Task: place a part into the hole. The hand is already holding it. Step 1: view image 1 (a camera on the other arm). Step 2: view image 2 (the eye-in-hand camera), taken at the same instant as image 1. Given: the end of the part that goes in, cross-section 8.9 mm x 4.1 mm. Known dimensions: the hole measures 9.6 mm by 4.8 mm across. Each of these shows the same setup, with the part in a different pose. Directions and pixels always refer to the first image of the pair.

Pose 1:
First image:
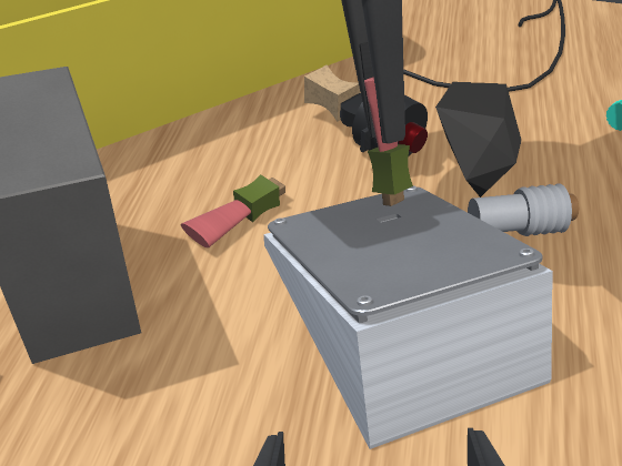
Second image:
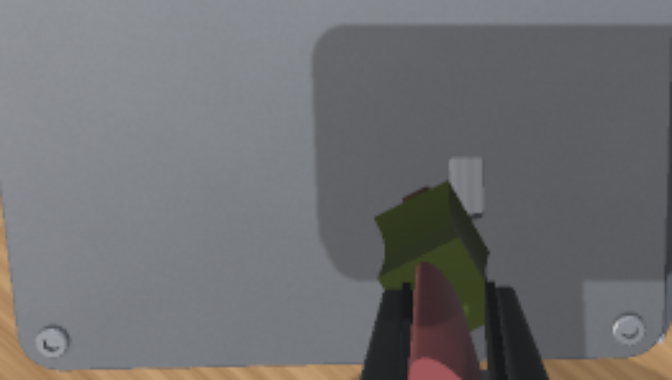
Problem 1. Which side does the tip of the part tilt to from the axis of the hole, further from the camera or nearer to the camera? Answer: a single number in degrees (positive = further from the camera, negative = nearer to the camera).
-3
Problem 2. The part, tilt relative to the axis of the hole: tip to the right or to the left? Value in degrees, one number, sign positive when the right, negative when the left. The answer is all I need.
1

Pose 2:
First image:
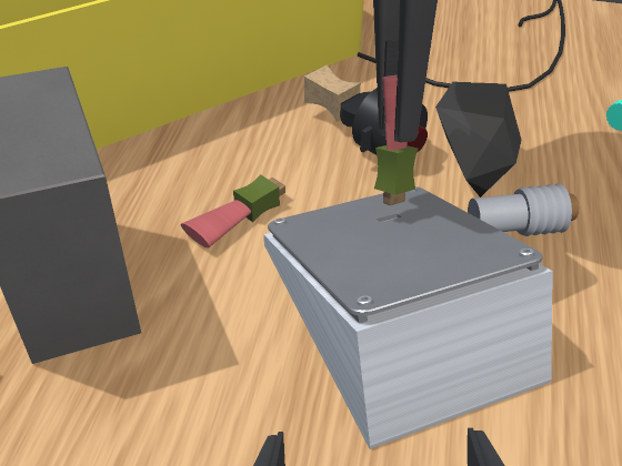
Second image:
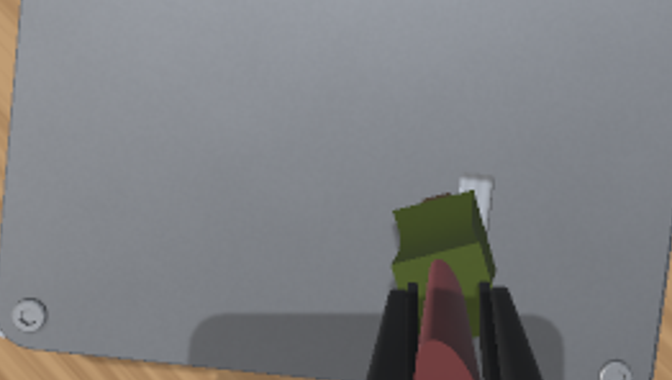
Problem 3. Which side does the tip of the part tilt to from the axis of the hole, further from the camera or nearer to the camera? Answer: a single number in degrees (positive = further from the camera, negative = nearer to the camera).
-3
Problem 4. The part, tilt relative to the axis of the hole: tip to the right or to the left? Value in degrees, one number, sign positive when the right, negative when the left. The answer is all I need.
-7

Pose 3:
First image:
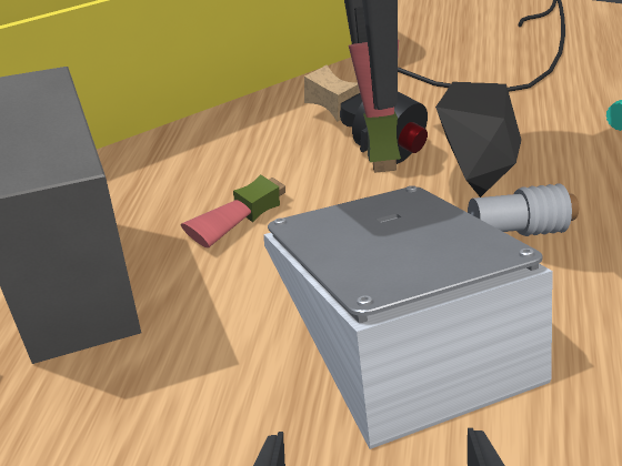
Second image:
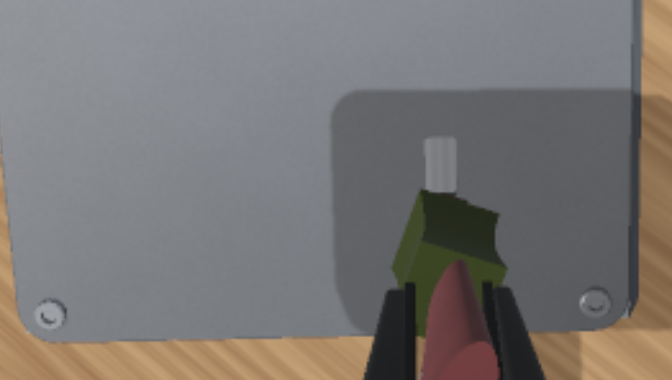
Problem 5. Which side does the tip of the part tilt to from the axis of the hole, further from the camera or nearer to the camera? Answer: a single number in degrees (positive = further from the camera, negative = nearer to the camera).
0
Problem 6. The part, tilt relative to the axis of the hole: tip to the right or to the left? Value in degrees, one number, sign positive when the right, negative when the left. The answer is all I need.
0

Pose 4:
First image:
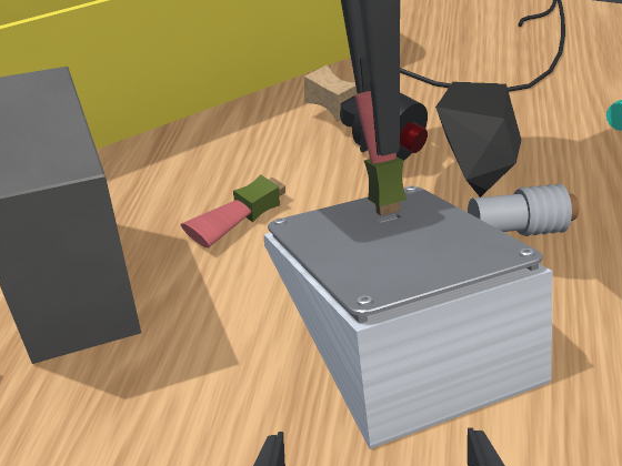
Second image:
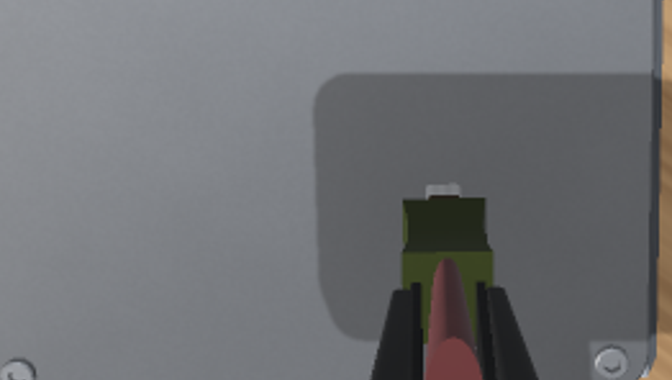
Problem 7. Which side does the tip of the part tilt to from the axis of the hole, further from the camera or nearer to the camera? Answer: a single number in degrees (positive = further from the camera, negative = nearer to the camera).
0
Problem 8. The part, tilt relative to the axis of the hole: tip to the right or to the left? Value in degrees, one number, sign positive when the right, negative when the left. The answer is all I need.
0

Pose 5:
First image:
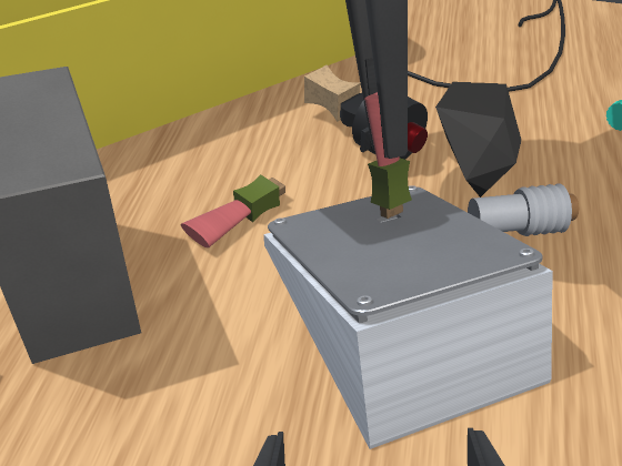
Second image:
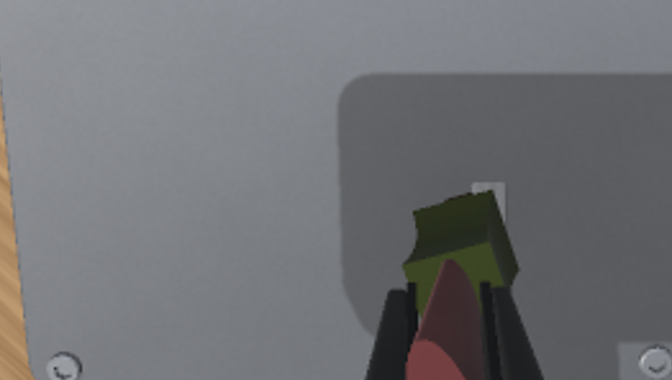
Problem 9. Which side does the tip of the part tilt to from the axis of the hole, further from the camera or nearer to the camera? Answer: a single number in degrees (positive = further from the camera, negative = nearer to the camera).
3
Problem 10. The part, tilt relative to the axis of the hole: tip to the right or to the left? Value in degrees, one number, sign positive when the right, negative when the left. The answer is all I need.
-1
